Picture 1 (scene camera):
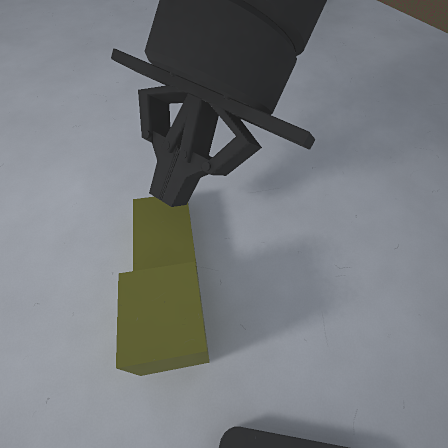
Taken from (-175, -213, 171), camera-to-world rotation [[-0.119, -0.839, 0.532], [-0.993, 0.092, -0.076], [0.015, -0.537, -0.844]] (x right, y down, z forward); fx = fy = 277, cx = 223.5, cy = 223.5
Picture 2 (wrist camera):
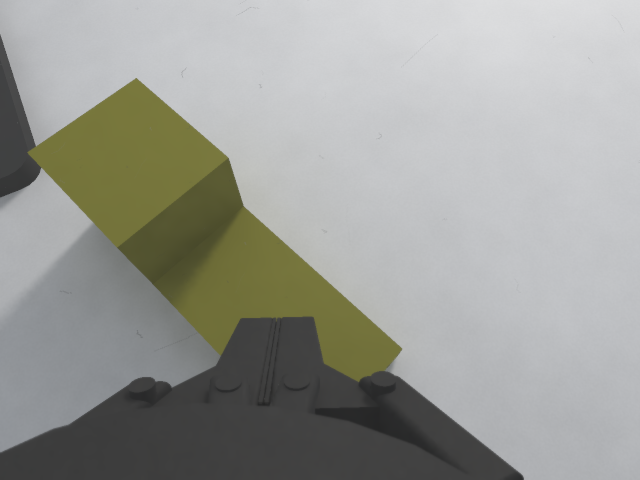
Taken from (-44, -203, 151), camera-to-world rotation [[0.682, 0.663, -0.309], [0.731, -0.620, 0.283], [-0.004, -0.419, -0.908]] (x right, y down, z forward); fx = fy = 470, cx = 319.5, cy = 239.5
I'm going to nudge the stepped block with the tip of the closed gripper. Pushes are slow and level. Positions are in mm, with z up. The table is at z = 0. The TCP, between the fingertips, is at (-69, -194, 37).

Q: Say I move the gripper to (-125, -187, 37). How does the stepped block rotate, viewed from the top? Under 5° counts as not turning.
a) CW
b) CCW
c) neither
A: c

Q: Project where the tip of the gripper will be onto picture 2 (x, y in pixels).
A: (166, 186)

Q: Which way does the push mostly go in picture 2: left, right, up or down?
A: up

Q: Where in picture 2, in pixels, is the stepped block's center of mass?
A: (196, 239)

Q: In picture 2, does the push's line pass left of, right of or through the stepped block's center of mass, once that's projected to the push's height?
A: Through it
